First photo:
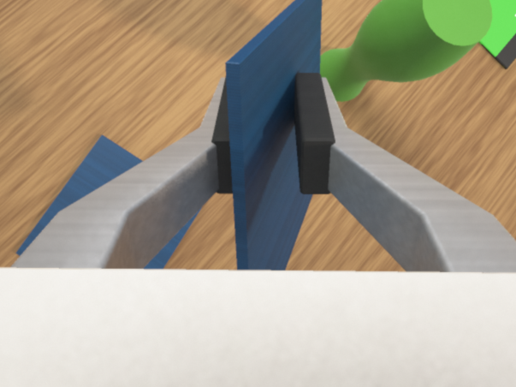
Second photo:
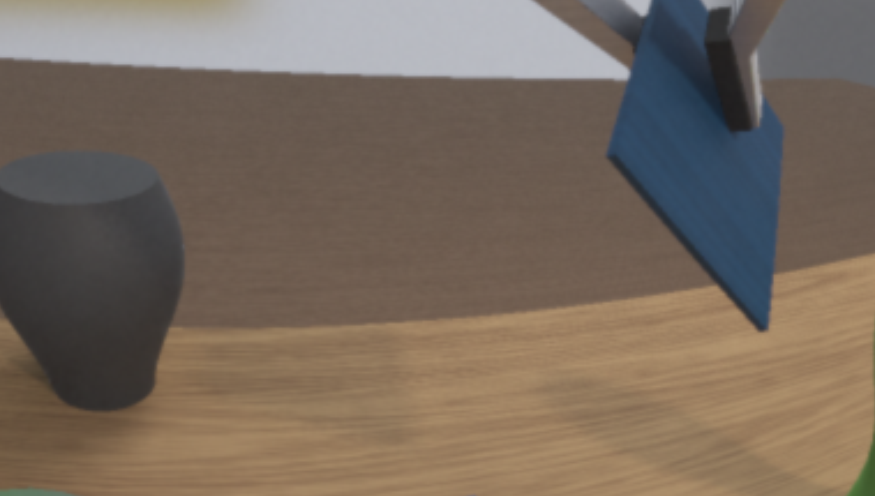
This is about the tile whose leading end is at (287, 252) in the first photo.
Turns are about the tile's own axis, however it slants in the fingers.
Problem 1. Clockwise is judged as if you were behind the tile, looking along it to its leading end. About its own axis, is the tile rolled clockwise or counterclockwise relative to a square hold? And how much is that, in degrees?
clockwise, 17°
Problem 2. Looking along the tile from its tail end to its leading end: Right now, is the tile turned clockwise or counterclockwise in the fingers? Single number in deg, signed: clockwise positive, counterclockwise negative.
+17
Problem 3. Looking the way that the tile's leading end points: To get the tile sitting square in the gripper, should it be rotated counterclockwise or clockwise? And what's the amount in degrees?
counterclockwise, 17°
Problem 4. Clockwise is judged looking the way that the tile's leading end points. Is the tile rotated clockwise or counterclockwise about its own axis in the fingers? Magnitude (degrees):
clockwise, 17°
